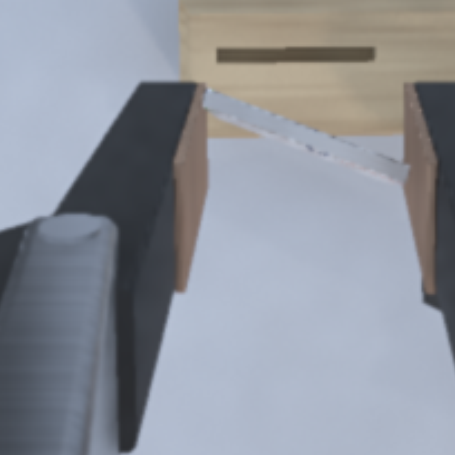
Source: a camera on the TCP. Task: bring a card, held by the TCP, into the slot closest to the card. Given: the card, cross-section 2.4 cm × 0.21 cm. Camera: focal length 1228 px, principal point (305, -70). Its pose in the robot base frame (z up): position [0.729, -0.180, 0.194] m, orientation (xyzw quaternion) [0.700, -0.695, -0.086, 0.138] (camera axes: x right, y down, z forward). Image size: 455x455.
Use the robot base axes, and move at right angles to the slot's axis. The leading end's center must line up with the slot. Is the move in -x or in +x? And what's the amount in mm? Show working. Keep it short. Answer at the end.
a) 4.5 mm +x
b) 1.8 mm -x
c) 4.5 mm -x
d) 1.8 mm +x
Move right ≈ 0.6 mm, along [0.15, -0.99, 0.00]
Move away from the camera ≈ -1.7 mm, along [-0.99, -0.15, 0.00]
x: 0.6 × 0.15 + -1.7 × -0.99 = 1.8 mm
=> d
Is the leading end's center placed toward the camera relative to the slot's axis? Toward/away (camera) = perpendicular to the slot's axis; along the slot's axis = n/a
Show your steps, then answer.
Leading end at (305, 143), slot at (296, 55)
Gap along the axis ≈ 25.1 mm
Pushed straight in, it lands at (293, 65)
Its miss has a component of 10.3 px away from the camera
Scale that way ≈ 5.95 px/mm
Offset = 10.3 / 5.95 = 1.7 mm
=> no
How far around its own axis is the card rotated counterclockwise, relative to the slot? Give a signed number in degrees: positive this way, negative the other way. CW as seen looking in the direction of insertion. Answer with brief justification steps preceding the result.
Across its leading end, its midline runs from (222, 111) to (389, 175)
Matched to the slot, that would run from (216, 143) to (394, 143)
So it's rolled about 21° clockwise
=> -21
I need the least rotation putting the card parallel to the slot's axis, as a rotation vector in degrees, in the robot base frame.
[4, -30, 0]
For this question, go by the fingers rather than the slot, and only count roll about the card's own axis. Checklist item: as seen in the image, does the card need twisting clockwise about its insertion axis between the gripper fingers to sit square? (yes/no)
No
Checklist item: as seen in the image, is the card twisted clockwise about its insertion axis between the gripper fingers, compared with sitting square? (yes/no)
Yes
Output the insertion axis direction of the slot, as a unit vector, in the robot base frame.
[0.00, 0.00, -1.00]
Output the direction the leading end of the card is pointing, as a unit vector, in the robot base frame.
[-0.49, -0.07, -0.87]
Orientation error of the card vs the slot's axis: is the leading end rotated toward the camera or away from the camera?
away
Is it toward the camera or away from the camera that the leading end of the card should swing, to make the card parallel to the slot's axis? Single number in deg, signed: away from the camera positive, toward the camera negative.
-30
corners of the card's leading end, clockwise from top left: (225, 104), (391, 168), (386, 183), (219, 119)
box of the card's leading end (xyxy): [219, 104, 391, 183]
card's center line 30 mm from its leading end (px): (305, 136)
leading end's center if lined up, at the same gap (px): (308, 131)
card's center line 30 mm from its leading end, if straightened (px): (324, 272)
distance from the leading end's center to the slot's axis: 1.8 mm
